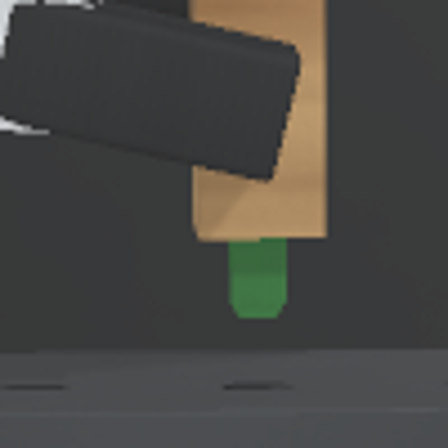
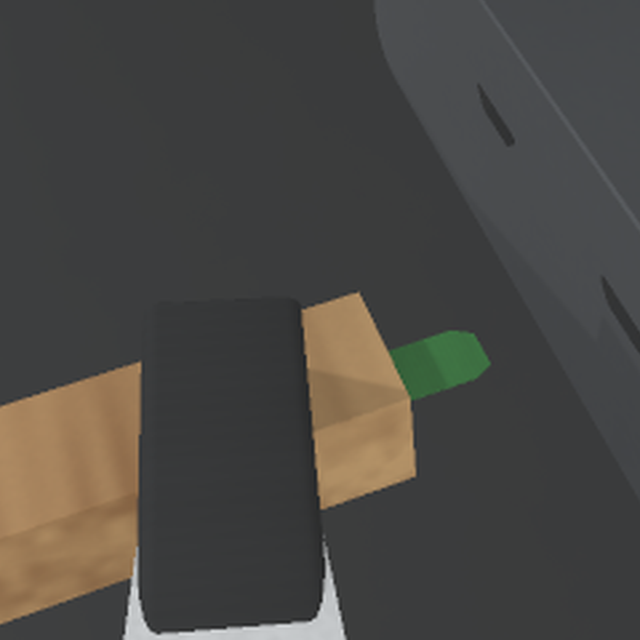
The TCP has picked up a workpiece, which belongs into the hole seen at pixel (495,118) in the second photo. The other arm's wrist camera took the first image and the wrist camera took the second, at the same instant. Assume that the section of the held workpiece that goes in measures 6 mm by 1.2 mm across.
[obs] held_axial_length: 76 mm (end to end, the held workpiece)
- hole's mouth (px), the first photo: (257, 386)
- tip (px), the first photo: (257, 317)
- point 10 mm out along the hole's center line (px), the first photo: (257, 277)
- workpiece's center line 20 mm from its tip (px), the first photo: (256, 130)
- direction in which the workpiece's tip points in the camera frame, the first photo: [0.02, 0.99, 0.14]
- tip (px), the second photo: (482, 351)
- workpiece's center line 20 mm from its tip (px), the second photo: (276, 420)
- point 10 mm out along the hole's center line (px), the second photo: (371, 155)
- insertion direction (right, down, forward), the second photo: [0.94, -0.27, 0.22]
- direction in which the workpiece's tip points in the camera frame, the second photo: [0.94, -0.27, 0.22]
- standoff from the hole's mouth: 0.1 mm
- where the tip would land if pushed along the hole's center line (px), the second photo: (483, 350)
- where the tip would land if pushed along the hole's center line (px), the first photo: (257, 318)

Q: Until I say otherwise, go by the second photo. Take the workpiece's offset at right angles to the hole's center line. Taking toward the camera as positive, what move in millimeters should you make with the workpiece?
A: 25.0 mm

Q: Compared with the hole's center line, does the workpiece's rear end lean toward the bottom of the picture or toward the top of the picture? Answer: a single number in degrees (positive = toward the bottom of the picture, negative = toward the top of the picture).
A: 0

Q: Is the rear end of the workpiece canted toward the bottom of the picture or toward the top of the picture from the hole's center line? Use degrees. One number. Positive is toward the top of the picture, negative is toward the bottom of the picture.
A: 0
